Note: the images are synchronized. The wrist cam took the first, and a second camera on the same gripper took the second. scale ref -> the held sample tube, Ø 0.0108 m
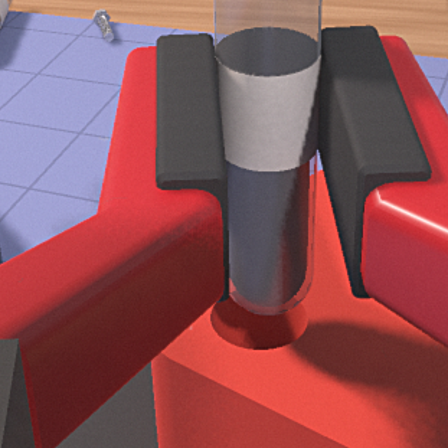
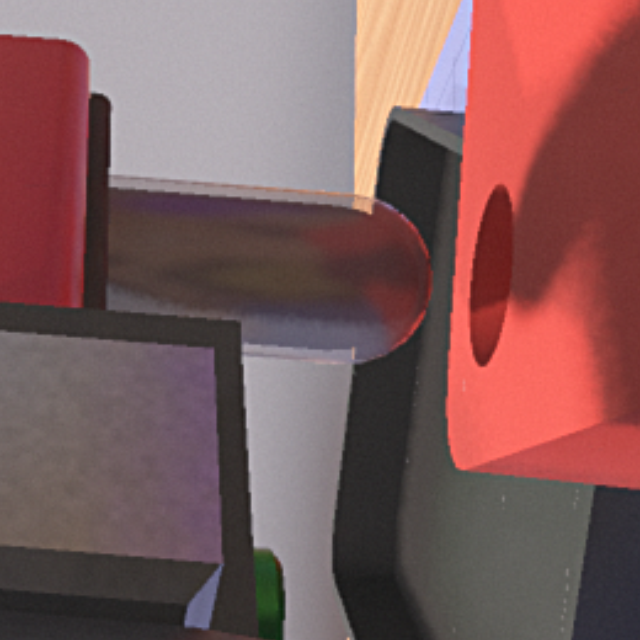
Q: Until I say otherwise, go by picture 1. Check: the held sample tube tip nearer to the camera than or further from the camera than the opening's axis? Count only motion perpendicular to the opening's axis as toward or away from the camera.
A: nearer

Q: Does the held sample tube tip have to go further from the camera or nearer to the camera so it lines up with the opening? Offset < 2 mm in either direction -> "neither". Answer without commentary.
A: further

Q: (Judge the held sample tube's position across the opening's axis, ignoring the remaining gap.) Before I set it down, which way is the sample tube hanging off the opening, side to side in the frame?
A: Right

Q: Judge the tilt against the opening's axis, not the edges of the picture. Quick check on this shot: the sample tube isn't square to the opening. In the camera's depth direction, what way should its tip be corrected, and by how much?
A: Toward the camera, 3°

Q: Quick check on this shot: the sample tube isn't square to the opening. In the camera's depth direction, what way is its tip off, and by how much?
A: Away from the camera, 3°

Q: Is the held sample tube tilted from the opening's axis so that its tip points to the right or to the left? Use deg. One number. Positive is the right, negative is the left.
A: -1
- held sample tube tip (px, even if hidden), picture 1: (267, 302)
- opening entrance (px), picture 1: (258, 317)
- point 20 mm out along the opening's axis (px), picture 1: (254, 179)
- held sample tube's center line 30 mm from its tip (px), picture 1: (267, 85)
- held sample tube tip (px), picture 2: (428, 285)
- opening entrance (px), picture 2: (490, 275)
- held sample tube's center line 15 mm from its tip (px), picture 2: (189, 266)
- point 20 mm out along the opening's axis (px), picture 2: (178, 243)
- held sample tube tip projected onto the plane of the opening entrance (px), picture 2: (497, 292)
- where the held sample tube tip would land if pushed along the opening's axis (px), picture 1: (267, 331)

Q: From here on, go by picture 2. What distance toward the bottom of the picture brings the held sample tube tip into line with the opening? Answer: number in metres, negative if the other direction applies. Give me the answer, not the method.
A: -0.0010
